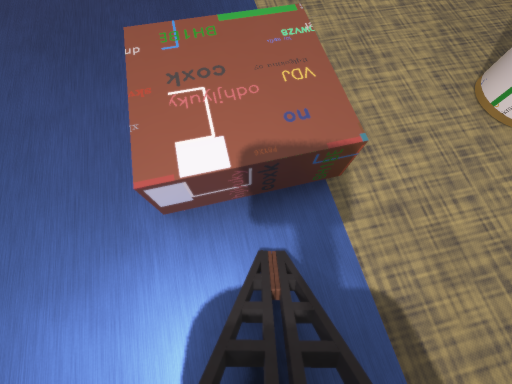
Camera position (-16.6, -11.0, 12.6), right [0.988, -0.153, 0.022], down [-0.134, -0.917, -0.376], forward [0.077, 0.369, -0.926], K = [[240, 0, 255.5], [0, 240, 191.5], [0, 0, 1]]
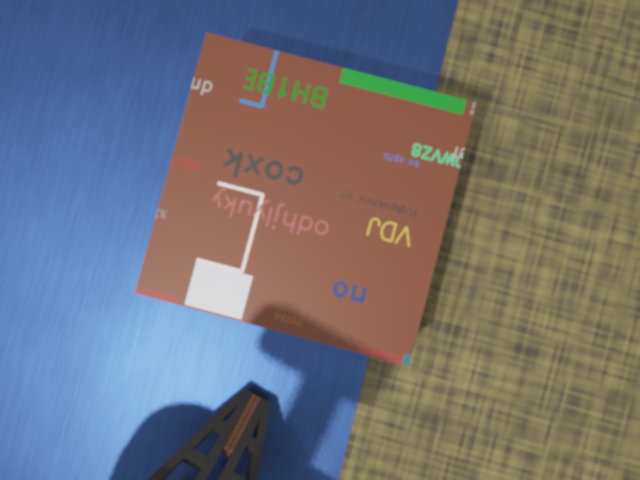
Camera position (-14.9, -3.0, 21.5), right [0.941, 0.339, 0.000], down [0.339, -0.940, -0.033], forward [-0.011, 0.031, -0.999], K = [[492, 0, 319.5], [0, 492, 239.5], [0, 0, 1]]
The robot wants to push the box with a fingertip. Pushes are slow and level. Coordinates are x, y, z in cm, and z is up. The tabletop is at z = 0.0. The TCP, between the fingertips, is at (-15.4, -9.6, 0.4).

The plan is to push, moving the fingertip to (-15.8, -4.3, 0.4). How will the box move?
It slides along with almost no turn.

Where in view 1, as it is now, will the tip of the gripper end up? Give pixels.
(247, 161)

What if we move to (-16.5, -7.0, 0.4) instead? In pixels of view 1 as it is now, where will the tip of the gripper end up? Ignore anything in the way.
(242, 209)

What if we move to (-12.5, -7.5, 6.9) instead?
(375, 134)
